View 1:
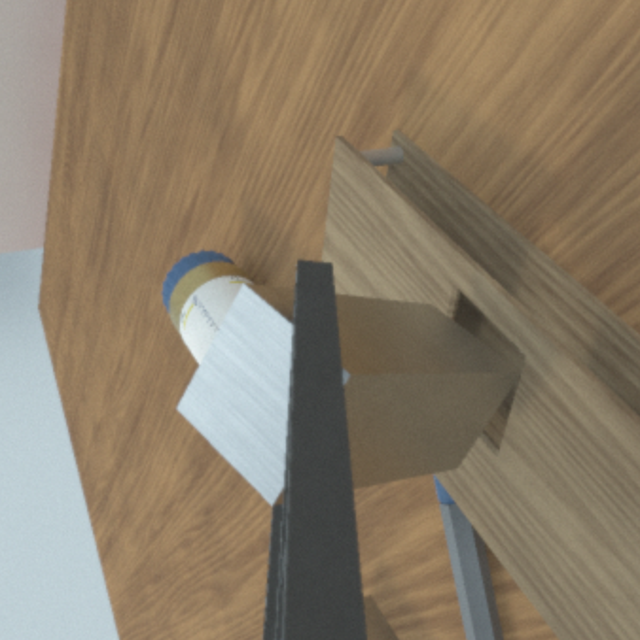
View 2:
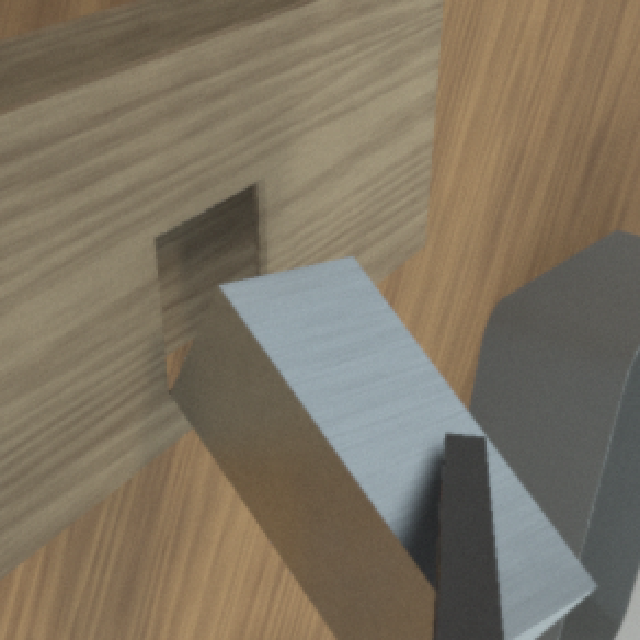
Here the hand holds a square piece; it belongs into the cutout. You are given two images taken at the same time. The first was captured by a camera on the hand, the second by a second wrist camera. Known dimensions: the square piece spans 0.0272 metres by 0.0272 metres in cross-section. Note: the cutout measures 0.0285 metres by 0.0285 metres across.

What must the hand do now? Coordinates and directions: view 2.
Swing the square piece's back end 33° toward the top of the picture, pivoting on its tip. Move the square piece 3 mm toward the top of the picture and 3 mm further from the camera. Then guide it straight in.
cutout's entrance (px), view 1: (475, 369)
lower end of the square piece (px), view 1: (444, 385)
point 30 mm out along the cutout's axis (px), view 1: (364, 395)
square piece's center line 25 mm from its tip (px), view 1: (388, 387)
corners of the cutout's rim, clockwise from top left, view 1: (454, 288), (522, 357), (495, 452), (434, 380)
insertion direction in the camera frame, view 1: [0.90, -0.18, 0.39]
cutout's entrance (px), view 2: (218, 289)
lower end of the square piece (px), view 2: (260, 325)
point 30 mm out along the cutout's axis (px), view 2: (370, 339)
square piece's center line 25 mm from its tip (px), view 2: (343, 441)
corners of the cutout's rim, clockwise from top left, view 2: (158, 241), (262, 183), (266, 328), (173, 397)
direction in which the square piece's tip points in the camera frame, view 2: [-0.58, -0.80, 0.18]
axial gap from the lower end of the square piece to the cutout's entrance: 11 mm
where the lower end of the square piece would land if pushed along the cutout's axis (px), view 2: (203, 306)
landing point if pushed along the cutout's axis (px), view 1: (485, 376)
